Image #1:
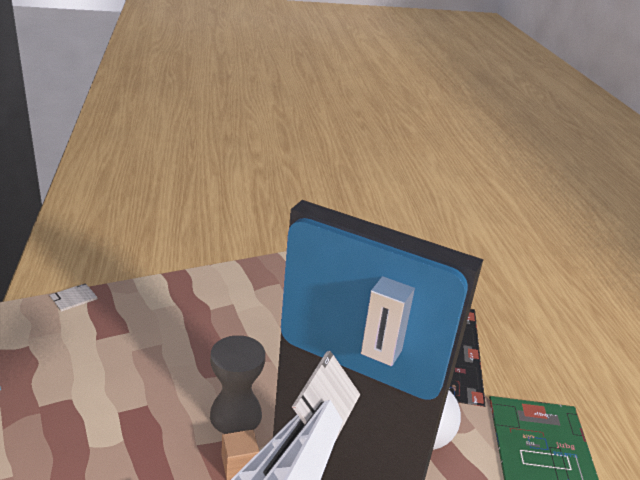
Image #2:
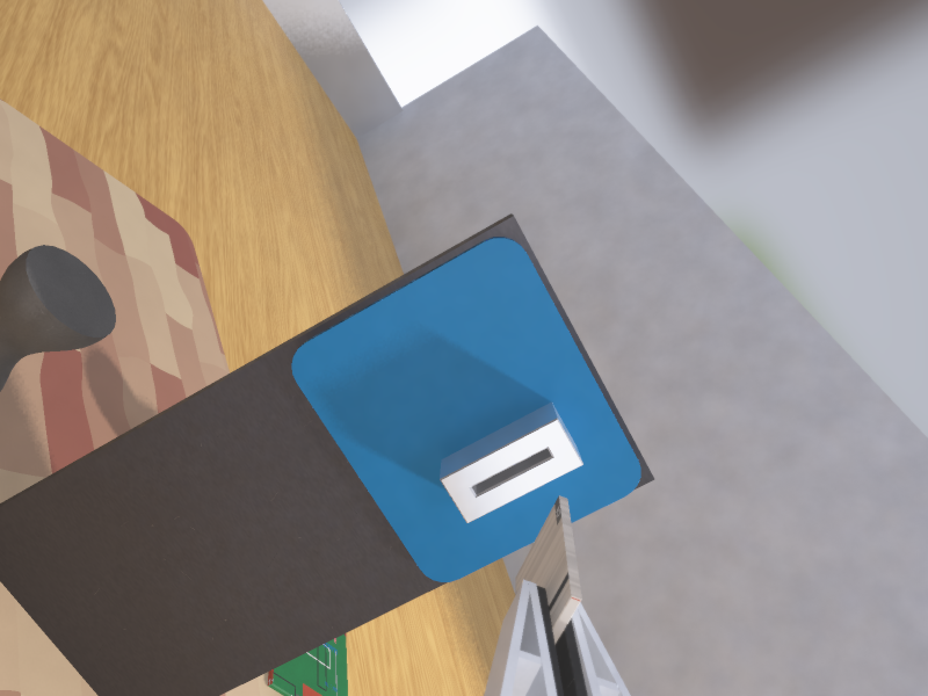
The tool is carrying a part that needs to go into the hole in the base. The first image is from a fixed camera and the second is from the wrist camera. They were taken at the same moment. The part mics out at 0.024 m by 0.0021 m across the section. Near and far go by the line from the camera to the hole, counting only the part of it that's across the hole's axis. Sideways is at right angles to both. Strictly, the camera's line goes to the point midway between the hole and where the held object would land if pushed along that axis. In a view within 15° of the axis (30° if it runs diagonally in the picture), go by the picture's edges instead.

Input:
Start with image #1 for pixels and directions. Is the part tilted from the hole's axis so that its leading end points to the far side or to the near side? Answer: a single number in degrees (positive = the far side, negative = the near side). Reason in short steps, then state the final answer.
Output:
If it were straight, the part would be seen about 46° from end-on
It's seen about 51° from end-on
Its back end leans 51 - 46 = 5° to the far side, so its leading end points to the near side
Answer: -5
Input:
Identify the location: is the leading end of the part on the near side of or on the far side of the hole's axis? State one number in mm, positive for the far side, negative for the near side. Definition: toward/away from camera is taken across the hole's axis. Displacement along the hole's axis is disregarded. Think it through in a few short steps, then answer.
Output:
Image #1: leading end at (343, 373), hole at (381, 329)
Image #2: leading end at (540, 538), hole at (511, 472)
Let g be the gap along the axis, d the offset away from image #1's camera, and s the offset to the right in image #1
s ≈ -2.5 mm
In image #1 it looks 23.7 mm out along the axis: 0.66 g + 0.75 d = 23.7
In image #2 it looks 4.5 mm across the axis (right is positive): -1.0 d + 0.03 s = 4.5
Solving: g = 41.1 mm, d = -4.6 mm
Answer: -4.6
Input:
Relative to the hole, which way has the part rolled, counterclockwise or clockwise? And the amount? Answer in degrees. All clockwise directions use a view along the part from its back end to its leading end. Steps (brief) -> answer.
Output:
Across its leading end, its midline runs from (328, 351) to (358, 394)
Matched to the hole, that would run from (345, 352) to (341, 392)
So it's rolled about 38° counterclockwise
Answer: counterclockwise, 38°
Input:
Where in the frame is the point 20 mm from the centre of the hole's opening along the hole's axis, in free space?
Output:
(364, 354)
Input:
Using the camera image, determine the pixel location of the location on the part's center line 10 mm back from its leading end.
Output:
(334, 389)
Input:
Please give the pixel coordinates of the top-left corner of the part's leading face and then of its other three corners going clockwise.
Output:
(326, 351), (330, 350), (360, 394), (356, 394)
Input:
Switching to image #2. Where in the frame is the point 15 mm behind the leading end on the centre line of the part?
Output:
(543, 583)
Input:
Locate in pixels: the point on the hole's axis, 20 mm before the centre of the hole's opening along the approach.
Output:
(516, 506)
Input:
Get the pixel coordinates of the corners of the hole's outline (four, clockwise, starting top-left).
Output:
(471, 487), (547, 448), (552, 456), (476, 495)
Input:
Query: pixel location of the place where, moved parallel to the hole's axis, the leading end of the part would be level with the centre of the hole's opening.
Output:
(526, 461)
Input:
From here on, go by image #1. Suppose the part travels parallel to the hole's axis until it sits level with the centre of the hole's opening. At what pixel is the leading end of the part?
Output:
(381, 320)
